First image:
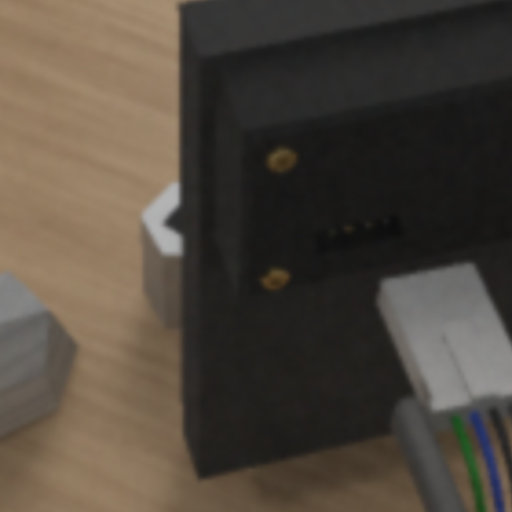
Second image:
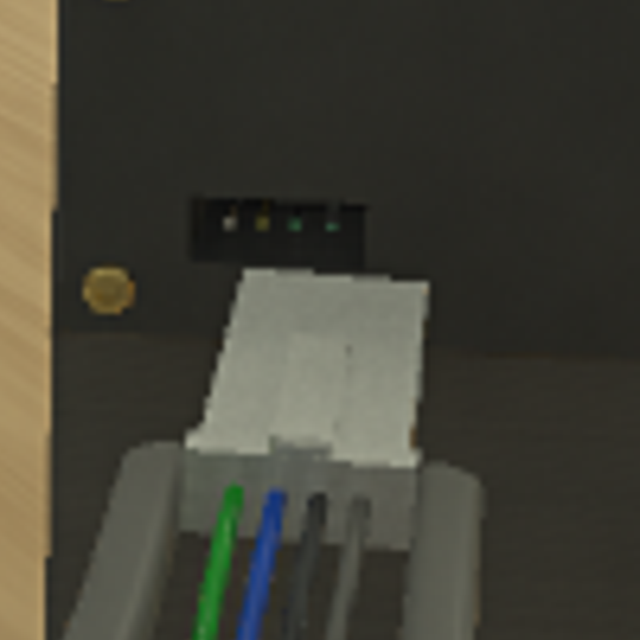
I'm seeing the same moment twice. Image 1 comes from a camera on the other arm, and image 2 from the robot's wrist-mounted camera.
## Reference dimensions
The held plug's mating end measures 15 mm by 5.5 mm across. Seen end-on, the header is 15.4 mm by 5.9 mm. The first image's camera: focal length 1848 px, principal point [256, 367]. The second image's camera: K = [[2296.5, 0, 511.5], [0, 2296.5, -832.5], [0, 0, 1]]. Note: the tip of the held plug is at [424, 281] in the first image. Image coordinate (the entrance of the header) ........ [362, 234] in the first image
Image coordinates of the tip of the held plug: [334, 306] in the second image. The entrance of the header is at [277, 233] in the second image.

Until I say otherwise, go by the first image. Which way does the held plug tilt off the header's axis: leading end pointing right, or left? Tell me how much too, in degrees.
0.0°
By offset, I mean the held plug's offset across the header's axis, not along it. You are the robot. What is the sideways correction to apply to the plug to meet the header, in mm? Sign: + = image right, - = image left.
-5.9 mm
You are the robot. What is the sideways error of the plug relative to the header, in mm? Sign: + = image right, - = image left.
+5.9 mm
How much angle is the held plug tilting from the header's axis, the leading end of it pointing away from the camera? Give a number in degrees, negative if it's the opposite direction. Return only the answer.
0.0
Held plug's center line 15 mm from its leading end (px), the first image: [458, 356]
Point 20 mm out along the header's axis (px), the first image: [404, 331]
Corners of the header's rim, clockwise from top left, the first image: [317, 232], [409, 212], [406, 236], [315, 256]
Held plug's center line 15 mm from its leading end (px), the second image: [314, 412]
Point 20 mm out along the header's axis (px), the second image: [244, 361]
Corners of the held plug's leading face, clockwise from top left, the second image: [245, 266], [428, 281], [423, 346], [241, 331]
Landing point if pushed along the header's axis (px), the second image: [348, 234]
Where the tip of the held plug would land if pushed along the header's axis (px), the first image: [399, 225]
